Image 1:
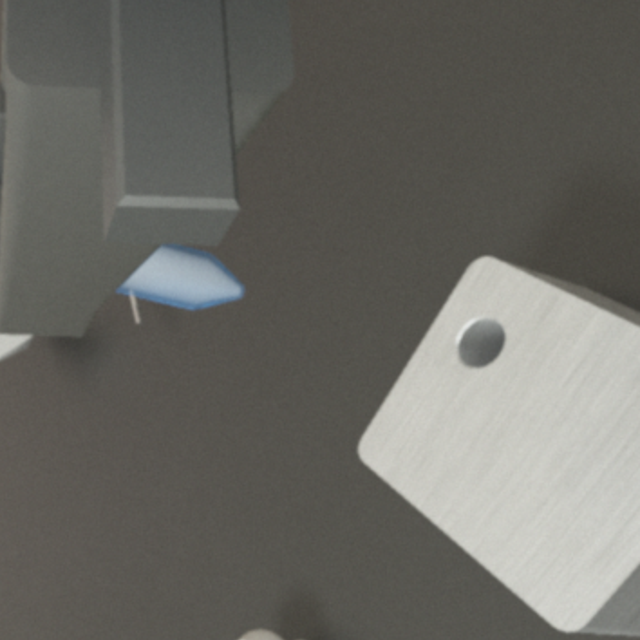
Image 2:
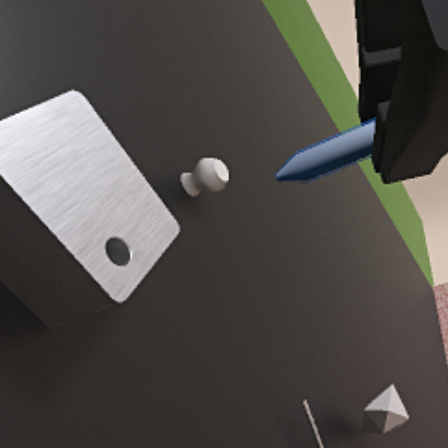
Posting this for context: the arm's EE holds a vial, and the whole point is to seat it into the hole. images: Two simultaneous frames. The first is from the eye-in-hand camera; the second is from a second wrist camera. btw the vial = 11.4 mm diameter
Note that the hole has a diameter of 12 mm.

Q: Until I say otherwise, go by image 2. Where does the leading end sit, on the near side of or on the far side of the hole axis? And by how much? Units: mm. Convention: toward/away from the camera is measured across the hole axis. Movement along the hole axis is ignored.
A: 1 mm to the far side
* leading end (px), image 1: [239, 291]
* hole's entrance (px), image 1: [479, 342]
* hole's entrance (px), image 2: [119, 251]
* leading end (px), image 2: [276, 178]
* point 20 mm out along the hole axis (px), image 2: [158, 235]
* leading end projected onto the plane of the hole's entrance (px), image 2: [117, 244]
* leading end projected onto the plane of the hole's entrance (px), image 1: [483, 353]
